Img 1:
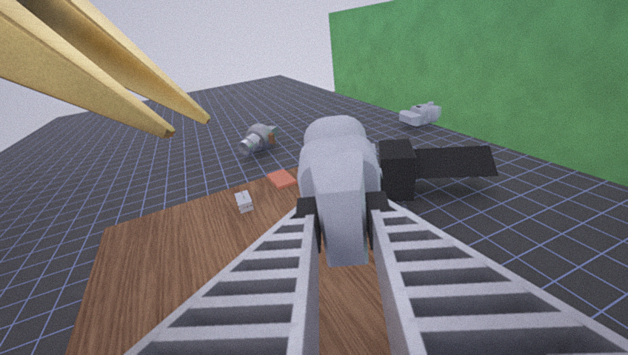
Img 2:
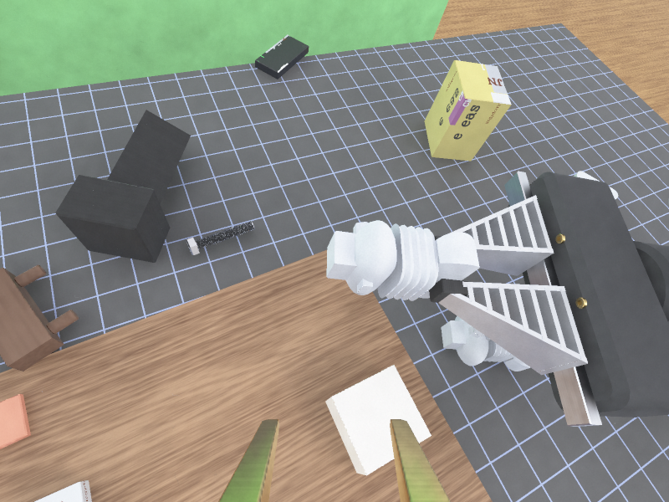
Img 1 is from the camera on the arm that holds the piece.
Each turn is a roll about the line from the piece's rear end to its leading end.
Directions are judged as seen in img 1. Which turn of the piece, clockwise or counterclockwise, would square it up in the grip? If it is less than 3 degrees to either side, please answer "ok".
ok
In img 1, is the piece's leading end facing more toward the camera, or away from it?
away
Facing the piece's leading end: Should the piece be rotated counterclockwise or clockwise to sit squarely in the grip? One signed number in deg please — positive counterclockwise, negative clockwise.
1
